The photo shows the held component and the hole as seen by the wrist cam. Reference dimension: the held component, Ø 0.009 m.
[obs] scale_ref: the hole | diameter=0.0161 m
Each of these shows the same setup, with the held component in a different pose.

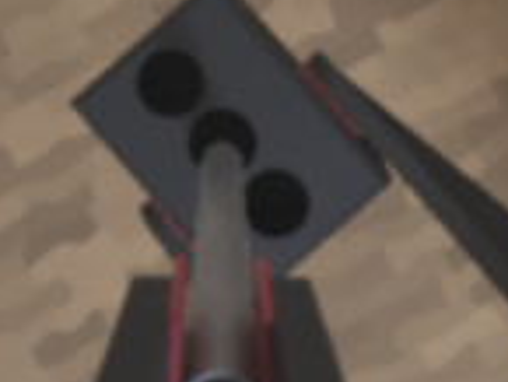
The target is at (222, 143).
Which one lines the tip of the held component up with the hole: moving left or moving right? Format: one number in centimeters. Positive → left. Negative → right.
-0.01
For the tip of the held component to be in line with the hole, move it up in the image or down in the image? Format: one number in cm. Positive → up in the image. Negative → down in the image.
0.43
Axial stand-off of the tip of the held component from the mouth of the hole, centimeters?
Unclear from nearly end-on: roughly 0.00 to 1.40 cm. A look from the side would help.

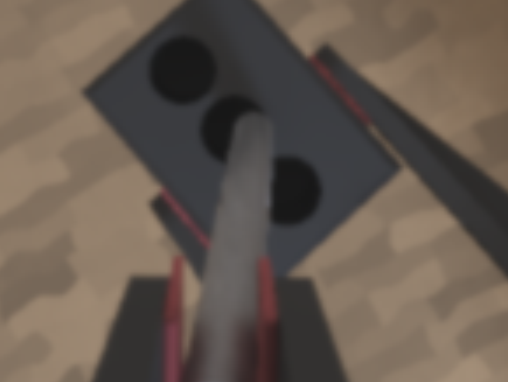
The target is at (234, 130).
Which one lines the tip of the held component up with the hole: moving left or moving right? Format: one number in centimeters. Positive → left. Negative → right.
0.45
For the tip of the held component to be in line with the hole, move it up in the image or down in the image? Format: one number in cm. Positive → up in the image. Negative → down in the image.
0.02
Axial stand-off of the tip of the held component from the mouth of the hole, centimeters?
Unclear from nearly end-on: roughly 0.00 to 1.60 cm. A look from the side would help.

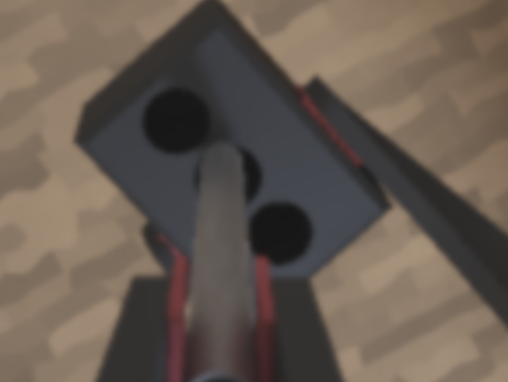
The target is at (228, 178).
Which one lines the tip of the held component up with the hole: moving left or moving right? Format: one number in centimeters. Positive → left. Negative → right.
-0.09
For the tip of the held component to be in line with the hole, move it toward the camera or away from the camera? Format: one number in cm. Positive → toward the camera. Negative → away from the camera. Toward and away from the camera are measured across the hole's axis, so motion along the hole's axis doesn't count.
-0.52
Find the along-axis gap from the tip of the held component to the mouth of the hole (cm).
0.32 cm

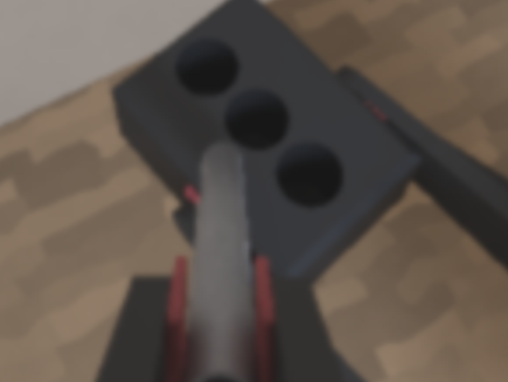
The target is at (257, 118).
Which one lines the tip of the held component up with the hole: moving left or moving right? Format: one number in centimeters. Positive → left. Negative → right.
-0.77
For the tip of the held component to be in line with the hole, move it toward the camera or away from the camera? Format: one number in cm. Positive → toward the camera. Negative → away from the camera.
-1.37
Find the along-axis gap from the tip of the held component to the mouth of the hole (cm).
0.64 cm

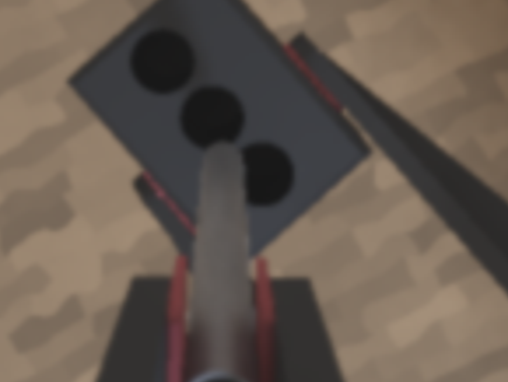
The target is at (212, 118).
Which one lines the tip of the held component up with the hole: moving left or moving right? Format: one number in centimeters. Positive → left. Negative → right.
0.26
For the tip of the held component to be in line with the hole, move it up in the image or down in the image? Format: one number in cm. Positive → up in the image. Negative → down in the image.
0.76
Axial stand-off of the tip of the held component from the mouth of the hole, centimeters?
Unclear from nearly end-on: roughly 0.20 to 2.80 cm. A look from the side would help.

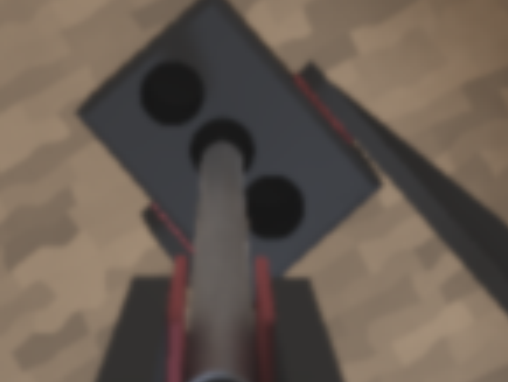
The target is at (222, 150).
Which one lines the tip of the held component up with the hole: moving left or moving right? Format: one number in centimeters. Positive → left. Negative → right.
0.00
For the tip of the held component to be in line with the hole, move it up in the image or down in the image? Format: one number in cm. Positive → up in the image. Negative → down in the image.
0.00
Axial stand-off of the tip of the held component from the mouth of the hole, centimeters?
Unclear from nearly end-on: roughly 0.10 to 2.60 cm. A look from the side would help.

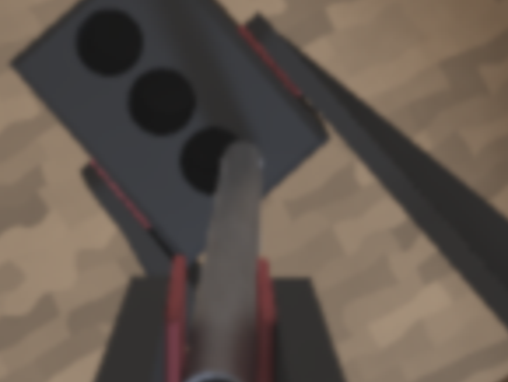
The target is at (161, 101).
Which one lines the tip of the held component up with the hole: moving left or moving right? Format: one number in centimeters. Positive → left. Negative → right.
1.88
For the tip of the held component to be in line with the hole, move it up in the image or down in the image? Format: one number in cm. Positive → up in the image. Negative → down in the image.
1.33
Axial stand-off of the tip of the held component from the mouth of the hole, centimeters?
Unclear from nearly end-on: roughly 0.00 to 1.50 cm. A look from the side would help.

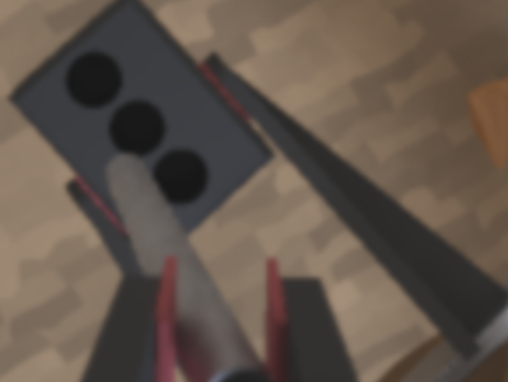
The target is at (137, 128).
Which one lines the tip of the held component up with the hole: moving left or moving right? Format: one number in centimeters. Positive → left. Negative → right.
-0.33
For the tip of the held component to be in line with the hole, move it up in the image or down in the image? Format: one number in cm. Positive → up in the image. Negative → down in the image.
0.06
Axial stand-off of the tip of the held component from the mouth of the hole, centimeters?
Unclear from nearly end-on: roughly 3.90 to 6.90 cm. A look from the side would help.
